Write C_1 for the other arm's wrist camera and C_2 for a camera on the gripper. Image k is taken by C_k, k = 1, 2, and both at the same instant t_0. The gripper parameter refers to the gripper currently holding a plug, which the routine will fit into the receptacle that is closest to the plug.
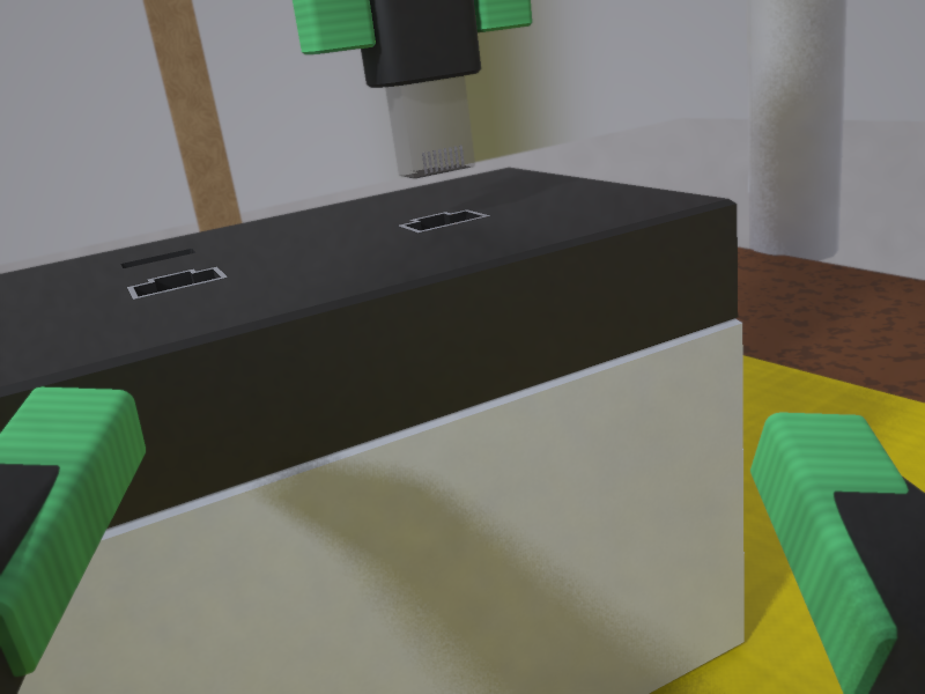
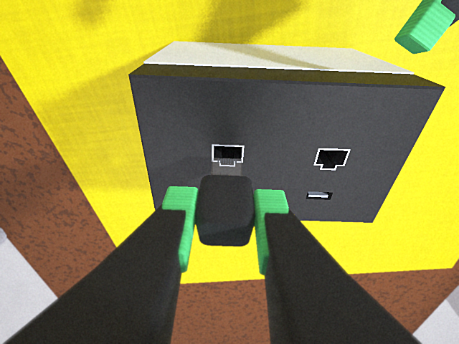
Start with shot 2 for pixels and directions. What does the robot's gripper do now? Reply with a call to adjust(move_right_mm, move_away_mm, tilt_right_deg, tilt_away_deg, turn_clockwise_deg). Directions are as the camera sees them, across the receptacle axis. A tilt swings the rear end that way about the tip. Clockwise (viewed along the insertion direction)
adjust(0.1, -0.2, 0, 0, 0)
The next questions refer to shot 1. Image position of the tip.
[437, 171]
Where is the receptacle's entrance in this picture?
[443, 220]
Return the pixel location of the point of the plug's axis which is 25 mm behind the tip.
[415, 15]
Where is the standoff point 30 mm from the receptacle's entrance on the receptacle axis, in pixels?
[418, 39]
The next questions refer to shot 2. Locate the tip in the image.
[227, 164]
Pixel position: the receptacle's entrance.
[227, 153]
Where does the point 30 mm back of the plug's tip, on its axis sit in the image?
[225, 218]
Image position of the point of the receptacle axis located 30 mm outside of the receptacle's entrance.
[226, 199]
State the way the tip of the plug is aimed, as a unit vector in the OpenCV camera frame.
[0.01, -0.57, 0.82]
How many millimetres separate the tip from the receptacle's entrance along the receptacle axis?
9 mm
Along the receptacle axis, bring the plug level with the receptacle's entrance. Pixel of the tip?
[227, 154]
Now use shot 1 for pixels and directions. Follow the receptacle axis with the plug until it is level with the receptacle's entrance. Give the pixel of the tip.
[443, 220]
